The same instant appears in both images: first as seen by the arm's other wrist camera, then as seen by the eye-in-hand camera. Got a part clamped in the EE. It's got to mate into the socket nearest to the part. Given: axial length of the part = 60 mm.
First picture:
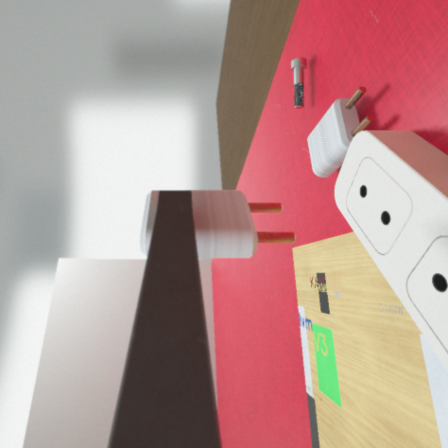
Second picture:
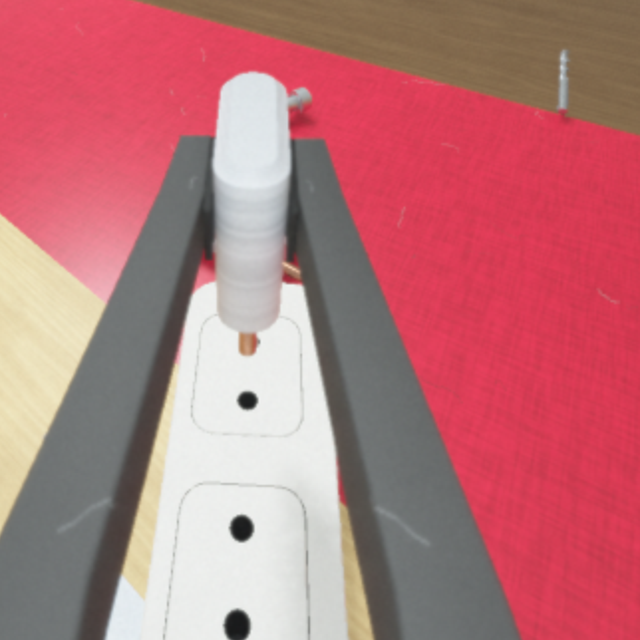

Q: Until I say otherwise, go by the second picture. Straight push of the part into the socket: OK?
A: Not yet. Shift the part 0.6 mm to the right and 11.7 mm further from the camera. Then push it straight in.
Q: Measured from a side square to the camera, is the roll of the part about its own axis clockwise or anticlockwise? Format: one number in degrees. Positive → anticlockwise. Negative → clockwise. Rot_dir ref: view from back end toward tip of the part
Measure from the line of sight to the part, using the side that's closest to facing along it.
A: 0
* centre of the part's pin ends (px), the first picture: (287, 221)
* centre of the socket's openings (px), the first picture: (373, 203)
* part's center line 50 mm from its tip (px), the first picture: (167, 221)
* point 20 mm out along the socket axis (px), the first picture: (328, 203)
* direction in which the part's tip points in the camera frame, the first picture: [1.00, 0.00, -0.03]
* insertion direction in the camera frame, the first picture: [1.00, 0.00, -0.03]
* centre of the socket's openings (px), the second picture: (248, 369)
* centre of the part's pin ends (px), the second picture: (248, 315)
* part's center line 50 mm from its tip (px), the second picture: (252, 156)
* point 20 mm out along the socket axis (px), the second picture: (250, 328)
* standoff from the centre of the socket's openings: 41.2 mm
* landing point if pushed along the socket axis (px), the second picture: (245, 407)
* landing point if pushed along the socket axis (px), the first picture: (388, 222)
